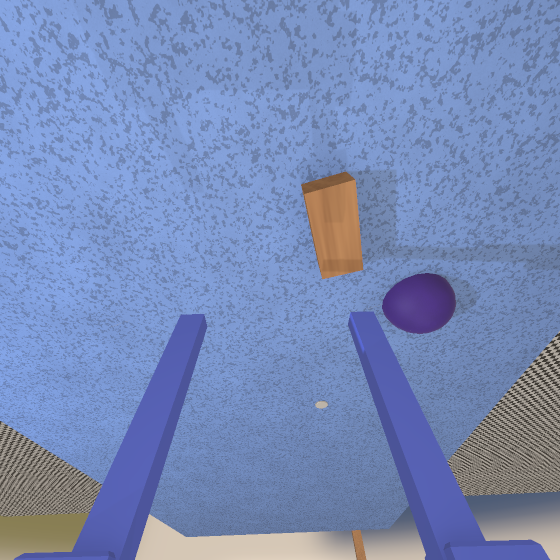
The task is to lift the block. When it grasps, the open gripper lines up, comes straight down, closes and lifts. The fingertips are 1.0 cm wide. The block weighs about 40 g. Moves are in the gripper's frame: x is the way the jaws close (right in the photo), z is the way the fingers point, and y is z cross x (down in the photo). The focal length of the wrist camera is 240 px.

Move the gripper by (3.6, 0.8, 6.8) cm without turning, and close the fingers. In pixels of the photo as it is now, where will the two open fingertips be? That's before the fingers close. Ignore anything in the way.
(270, 268) and (369, 266)

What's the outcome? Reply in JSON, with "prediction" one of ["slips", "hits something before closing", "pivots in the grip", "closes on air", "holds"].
{"prediction": "holds"}

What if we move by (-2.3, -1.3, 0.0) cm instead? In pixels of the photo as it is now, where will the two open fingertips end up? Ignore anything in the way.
(160, 303) and (311, 301)

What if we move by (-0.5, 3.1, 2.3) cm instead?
(214, 327) and (327, 326)
